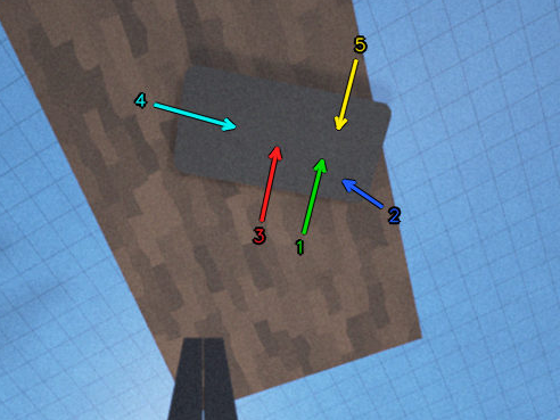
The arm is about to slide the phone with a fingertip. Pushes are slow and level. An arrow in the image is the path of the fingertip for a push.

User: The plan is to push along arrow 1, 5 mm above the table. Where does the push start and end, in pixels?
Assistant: From (304, 232) to (322, 161)

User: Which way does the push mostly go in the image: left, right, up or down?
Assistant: up

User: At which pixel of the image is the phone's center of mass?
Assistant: (280, 139)

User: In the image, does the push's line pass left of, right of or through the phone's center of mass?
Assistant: Right of it

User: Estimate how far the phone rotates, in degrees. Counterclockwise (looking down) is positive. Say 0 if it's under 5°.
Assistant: 20
